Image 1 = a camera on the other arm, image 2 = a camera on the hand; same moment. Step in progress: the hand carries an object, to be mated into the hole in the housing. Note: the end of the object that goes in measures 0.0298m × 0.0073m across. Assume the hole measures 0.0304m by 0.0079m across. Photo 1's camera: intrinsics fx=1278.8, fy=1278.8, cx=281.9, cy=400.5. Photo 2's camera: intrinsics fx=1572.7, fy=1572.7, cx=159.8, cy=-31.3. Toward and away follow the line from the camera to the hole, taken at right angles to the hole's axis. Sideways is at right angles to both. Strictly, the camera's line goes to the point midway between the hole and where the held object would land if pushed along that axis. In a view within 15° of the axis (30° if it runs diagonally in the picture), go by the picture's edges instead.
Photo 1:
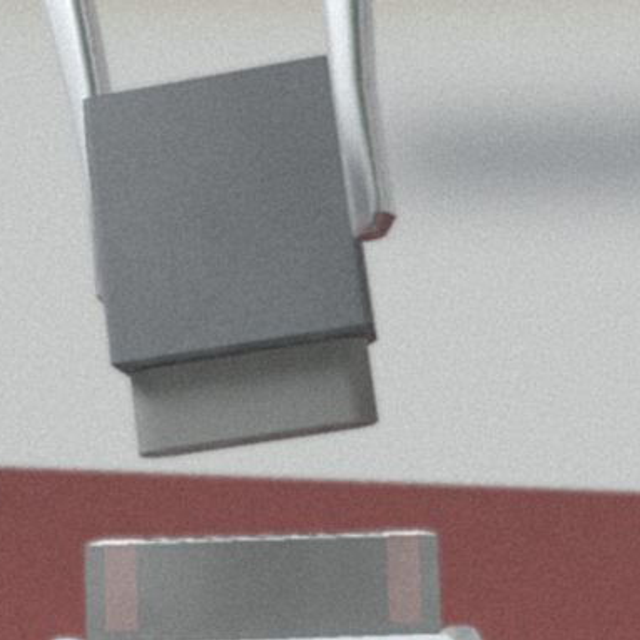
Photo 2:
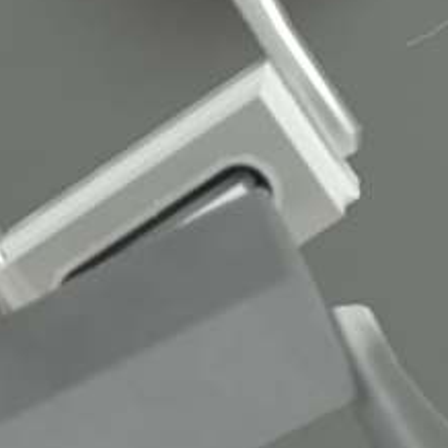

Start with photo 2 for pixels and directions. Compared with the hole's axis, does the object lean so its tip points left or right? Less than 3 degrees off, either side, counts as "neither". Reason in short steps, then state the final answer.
Tip at (154, 272)
30 mm back along its center line: (159, 360)
If it were straight, that would be at (119, 357)
The difference has a component of 38.8 px right
At about 10.59 px/mm, that's 38.8 / 10.59 = 3.7 mm
Its tail end leans asin(3.7 / 30) = 7° that way, so its tip points left
So: left

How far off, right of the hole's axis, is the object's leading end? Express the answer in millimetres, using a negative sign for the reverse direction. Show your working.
Tip at (154, 272), hole at (164, 246)
Gap along the axis ≈ 11.8 mm
Pushed straight in, it lands at (164, 246)
Its miss has a component of 0.3 px right
Scale that way ≈ 8.28 px/mm
Offset = 0.3 / 8.28 = 0.0 mm
So: 0.0

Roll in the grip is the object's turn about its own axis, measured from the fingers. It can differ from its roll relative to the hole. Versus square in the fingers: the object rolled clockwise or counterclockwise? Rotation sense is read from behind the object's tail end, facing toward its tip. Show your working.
Across its tip, its midline runs from (39, 331) to (269, 214)
Square in the fingers, that would run from (25, 281) to (282, 264)
So it's rolled about 24° counterclockwise
So: counterclockwise

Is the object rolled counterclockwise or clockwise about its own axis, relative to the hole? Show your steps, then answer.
Across its tip, its midline runs from (39, 331) to (269, 214)
Matched to the hole, that would run from (48, 346) to (259, 199)
So it's rolled about 8° clockwise
So: clockwise

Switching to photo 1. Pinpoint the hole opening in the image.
(261, 537)

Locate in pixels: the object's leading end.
(258, 440)

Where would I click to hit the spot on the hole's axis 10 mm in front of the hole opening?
(258, 454)

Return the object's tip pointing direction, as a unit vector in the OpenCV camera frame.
[0.13, 0.98, -0.16]

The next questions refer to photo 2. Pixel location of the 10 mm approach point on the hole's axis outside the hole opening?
(155, 268)

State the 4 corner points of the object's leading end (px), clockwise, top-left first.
(24, 303), (254, 186), (283, 242), (54, 358)

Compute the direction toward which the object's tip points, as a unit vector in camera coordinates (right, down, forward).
[-0.02, -0.09, 1.00]

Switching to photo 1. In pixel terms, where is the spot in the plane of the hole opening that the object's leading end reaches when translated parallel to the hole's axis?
(261, 537)
